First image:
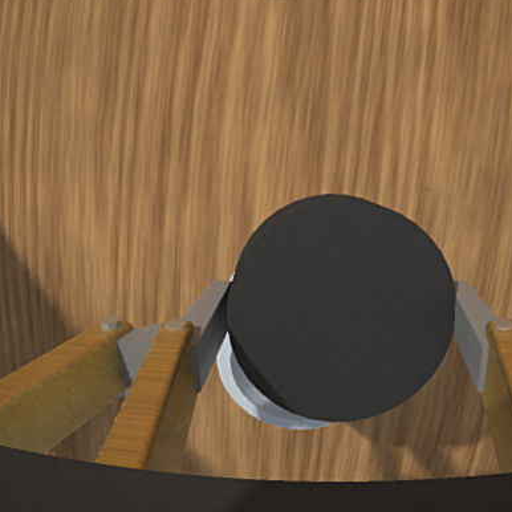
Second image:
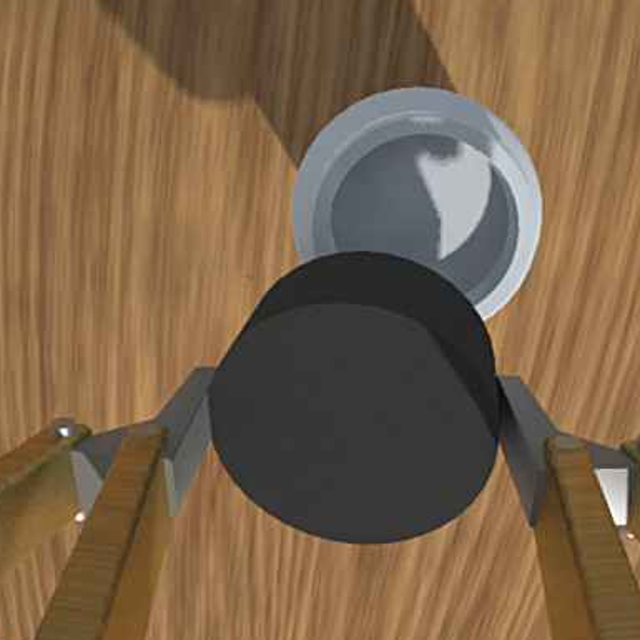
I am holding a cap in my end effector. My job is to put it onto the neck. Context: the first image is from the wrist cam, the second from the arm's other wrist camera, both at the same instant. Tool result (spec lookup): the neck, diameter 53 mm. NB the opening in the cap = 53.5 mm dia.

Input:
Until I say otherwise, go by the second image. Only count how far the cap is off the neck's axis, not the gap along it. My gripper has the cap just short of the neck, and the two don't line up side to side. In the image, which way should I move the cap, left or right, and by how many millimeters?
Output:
Right, 17 mm

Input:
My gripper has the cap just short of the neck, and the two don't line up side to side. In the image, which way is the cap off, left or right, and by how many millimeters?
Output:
Left, 17 mm

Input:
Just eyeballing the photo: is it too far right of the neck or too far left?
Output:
It's too far left.

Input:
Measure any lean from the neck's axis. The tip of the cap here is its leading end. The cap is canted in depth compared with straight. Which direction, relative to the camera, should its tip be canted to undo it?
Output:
Away from the camera

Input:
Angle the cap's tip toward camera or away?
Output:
away

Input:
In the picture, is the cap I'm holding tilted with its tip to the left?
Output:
No

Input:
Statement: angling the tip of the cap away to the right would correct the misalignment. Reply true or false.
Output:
false

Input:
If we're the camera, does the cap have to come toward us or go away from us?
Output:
toward us

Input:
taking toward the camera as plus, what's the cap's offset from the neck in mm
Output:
-28 mm

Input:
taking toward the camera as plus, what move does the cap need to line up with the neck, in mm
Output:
+28 mm
